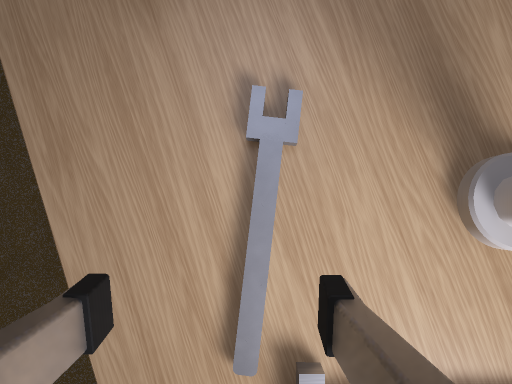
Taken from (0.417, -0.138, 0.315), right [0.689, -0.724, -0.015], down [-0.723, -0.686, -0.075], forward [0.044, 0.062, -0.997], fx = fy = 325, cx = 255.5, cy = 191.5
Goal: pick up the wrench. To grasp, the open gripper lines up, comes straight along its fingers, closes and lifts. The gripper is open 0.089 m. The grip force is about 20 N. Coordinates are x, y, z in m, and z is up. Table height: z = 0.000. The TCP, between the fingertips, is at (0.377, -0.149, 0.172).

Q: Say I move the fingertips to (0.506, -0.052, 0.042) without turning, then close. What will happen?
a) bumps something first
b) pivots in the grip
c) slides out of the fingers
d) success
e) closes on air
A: e

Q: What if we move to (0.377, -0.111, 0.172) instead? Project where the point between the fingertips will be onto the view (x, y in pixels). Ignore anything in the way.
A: (152, 240)

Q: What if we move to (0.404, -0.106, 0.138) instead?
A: (201, 192)
